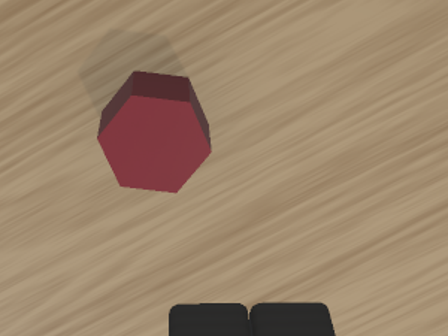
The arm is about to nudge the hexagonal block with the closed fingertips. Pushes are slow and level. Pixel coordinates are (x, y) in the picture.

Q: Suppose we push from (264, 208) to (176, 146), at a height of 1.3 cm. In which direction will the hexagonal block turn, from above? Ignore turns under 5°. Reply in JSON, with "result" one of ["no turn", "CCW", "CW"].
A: {"result": "no turn"}
